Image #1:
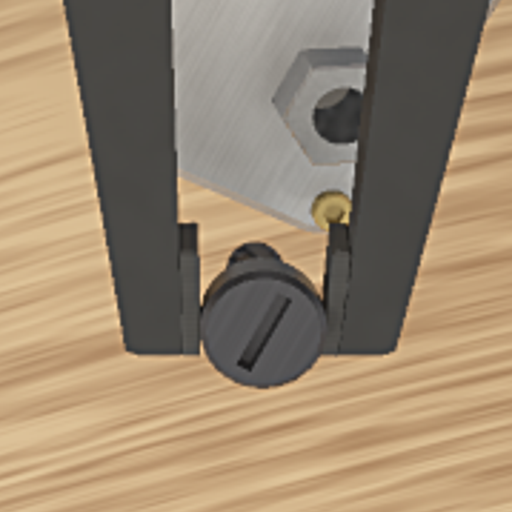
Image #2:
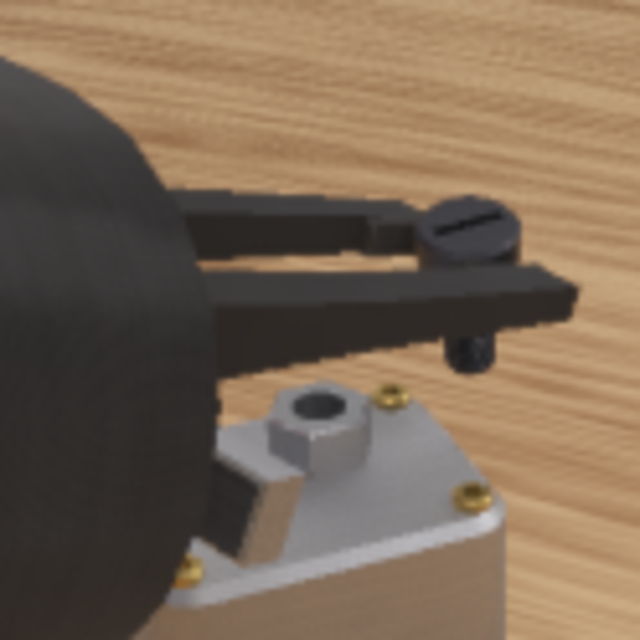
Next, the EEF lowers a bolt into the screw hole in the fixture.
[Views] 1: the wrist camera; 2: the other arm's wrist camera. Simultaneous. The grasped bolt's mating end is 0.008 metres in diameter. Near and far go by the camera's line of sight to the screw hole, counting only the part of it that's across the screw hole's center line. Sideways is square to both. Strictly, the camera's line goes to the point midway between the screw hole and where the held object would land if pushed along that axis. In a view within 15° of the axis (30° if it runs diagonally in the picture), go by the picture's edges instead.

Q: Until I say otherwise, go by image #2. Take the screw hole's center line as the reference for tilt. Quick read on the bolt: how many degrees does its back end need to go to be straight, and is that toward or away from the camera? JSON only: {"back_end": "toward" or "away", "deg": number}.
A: {"back_end": "away", "deg": 12}
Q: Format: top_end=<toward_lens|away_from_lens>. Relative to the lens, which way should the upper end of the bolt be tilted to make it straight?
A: top_end=away_from_lens
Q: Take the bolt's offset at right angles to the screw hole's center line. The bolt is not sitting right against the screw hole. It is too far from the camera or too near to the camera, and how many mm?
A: Too far from the camera, by 8.2 mm.
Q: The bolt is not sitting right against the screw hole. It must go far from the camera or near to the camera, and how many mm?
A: Near to the camera, by 8.2 mm.
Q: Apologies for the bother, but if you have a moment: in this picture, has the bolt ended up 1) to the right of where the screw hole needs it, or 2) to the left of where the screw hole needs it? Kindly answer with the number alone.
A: 1
